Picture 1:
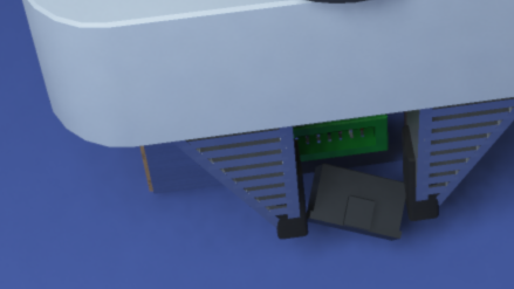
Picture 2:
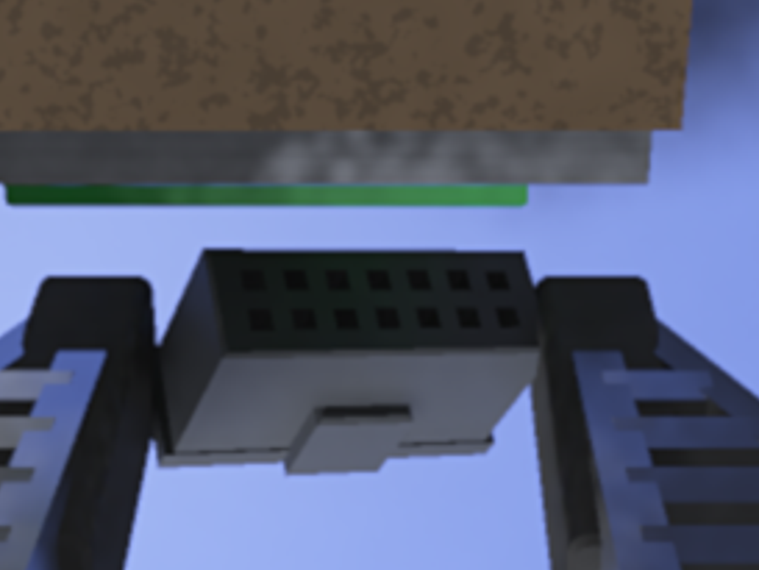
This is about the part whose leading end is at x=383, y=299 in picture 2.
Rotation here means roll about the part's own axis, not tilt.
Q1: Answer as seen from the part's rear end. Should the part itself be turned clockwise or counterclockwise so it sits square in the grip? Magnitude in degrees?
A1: counterclockwise, 13°
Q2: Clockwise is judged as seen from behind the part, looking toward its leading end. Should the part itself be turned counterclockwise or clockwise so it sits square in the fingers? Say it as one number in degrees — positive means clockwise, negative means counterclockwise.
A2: -13
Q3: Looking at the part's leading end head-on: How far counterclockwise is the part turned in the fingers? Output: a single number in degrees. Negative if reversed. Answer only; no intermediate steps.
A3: 13
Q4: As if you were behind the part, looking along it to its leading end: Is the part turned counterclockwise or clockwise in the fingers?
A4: clockwise
